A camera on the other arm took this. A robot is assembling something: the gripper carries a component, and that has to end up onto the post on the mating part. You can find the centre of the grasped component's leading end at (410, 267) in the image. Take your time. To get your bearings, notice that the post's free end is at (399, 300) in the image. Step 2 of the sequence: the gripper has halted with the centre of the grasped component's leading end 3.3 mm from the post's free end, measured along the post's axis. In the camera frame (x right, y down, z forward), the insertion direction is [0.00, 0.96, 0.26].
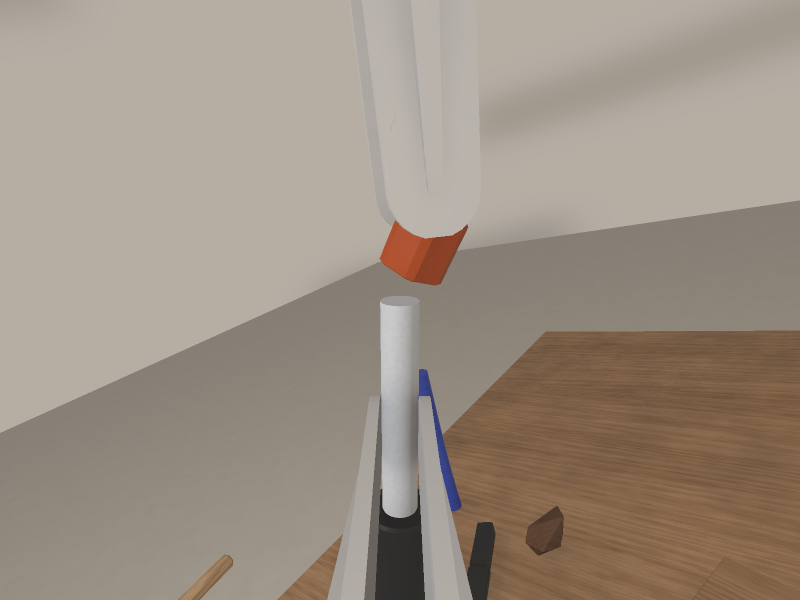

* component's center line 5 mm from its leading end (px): (419, 248)
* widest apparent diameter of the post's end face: 39 px
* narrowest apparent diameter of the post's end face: 11 px
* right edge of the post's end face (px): (419, 300)
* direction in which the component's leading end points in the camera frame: [-0.38, 0.83, 0.41]
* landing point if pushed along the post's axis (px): (410, 282)
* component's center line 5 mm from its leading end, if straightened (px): (410, 245)
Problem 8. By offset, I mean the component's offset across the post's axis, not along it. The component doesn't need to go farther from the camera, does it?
No, it doesn't.
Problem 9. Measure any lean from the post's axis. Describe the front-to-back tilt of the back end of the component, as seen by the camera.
Leaning toward the camera
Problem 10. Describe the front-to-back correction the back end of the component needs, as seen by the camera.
Leaning away from the camera
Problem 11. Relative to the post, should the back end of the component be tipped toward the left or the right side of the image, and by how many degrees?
Toward the left side, 22 degrees
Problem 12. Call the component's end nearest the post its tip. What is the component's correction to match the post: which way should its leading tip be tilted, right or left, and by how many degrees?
Right, 22 degrees
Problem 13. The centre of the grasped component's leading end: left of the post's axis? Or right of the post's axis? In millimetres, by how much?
2.2 mm right
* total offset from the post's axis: 16.2 mm
